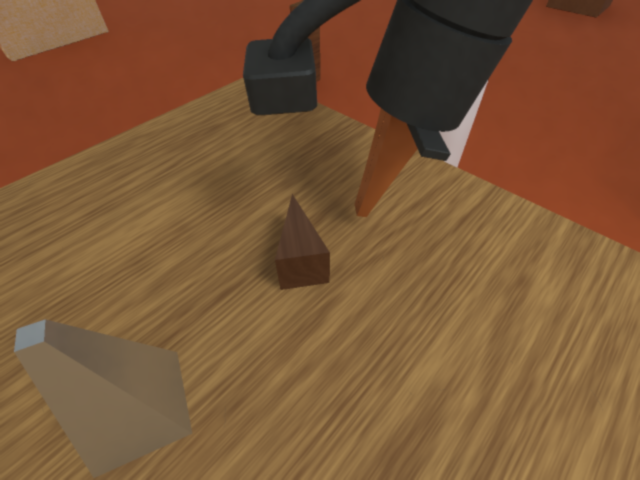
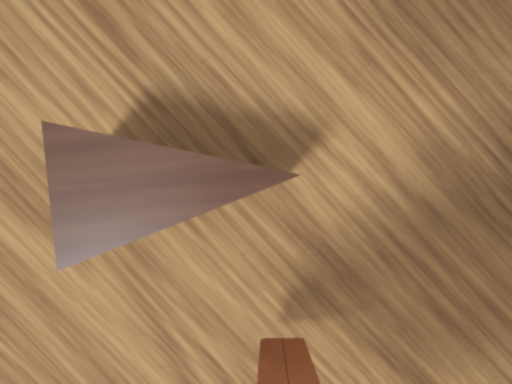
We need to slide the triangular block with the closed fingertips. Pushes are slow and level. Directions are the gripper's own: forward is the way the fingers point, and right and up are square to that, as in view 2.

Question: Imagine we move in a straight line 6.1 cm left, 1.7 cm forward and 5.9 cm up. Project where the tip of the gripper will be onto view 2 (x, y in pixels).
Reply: (96, 165)

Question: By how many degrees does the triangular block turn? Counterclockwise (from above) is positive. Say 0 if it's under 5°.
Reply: -36
